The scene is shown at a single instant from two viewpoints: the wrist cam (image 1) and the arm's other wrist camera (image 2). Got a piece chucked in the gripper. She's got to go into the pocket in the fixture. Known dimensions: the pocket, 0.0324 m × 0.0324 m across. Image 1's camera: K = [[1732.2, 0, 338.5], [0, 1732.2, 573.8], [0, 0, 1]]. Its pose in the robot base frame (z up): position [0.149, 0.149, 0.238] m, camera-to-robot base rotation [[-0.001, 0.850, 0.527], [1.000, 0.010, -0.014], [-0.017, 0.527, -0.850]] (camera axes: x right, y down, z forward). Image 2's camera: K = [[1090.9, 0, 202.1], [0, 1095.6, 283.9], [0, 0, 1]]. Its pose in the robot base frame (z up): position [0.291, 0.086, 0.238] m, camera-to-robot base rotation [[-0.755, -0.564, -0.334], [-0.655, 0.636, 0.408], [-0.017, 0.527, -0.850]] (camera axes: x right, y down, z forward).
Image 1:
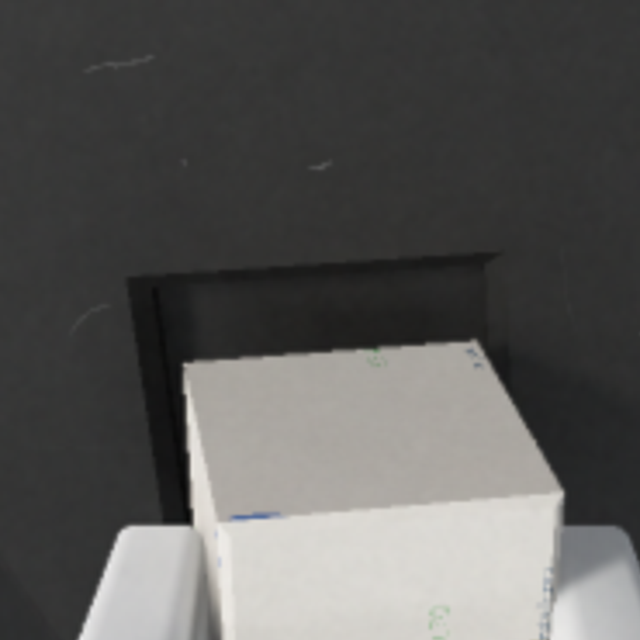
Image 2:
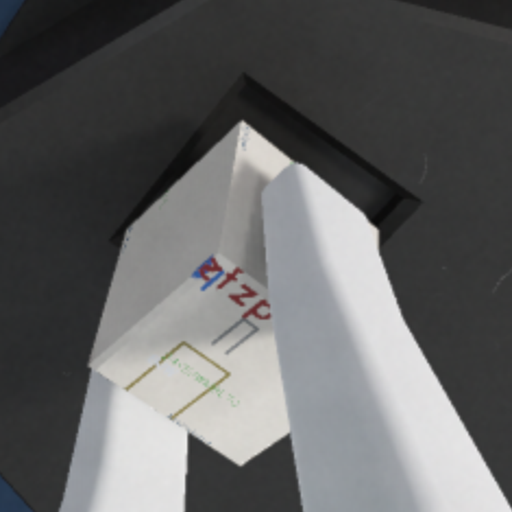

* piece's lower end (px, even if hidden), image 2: (250, 226)
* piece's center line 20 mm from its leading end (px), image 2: (238, 310)
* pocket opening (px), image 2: (263, 221)
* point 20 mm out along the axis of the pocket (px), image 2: (267, 287)

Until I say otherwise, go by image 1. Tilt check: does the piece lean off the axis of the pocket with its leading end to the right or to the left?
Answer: left

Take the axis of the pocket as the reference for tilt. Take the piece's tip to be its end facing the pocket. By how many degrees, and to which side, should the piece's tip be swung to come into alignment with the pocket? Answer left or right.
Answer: 10.1 degrees, right
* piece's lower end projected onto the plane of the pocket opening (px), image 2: (250, 213)
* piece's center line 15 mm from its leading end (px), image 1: (357, 553)

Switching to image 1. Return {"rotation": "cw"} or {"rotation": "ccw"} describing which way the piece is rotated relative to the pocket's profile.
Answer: {"rotation": "cw"}

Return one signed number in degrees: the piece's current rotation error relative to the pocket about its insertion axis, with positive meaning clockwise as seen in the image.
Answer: 4.0
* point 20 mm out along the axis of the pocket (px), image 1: (325, 534)
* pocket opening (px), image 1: (330, 434)
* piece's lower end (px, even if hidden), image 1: (332, 478)

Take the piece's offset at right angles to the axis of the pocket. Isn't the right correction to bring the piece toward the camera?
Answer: Yes
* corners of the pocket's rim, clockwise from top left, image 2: (245, 89), (406, 204), (279, 337), (124, 239)
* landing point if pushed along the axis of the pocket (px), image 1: (333, 458)

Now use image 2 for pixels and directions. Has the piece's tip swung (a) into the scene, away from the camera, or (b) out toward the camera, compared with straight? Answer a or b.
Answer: b

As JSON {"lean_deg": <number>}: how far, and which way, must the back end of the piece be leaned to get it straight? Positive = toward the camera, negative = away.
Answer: {"lean_deg": 7.9}
